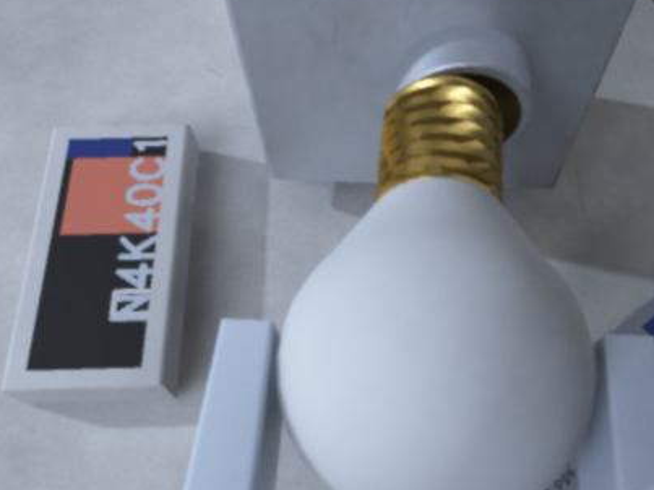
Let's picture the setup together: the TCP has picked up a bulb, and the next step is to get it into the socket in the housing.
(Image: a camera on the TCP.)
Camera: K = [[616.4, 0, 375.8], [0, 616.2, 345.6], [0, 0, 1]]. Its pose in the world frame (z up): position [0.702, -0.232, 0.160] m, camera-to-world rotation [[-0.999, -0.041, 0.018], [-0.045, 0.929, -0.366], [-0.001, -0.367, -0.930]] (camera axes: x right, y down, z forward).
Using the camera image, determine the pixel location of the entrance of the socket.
x=461, y=118
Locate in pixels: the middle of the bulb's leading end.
x=441, y=120
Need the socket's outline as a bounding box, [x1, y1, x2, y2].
[403, 73, 521, 156]
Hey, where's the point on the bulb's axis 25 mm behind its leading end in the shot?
x=438, y=216
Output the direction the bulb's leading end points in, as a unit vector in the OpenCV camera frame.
[0.07, -0.91, 0.40]
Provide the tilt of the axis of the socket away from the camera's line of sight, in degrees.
48.3
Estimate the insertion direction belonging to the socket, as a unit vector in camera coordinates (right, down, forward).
[0.04, -0.93, 0.37]
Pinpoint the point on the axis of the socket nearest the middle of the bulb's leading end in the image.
x=461, y=136
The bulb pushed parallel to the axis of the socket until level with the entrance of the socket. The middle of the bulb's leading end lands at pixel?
x=441, y=102
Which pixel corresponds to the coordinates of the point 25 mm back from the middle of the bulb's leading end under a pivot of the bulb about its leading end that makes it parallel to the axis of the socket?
x=441, y=219
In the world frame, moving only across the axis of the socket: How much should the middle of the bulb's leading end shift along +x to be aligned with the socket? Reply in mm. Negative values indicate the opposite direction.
-4.9
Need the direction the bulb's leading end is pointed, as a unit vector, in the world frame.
[-0.03, -1.00, -0.04]
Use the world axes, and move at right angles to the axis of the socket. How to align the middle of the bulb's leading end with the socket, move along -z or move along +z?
-z
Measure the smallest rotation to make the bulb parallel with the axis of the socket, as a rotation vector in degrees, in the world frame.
[-2, 0, 2]
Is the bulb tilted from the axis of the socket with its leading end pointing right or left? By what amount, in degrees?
1.3° right
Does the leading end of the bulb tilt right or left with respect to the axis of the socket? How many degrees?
1.3° right
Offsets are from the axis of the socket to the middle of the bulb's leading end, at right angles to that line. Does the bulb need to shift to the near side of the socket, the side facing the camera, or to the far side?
far
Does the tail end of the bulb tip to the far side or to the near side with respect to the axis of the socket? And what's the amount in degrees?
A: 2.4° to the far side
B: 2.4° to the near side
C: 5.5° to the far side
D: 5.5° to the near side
B
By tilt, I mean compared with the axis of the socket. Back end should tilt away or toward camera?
away
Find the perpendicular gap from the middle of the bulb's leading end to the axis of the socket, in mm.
6.8
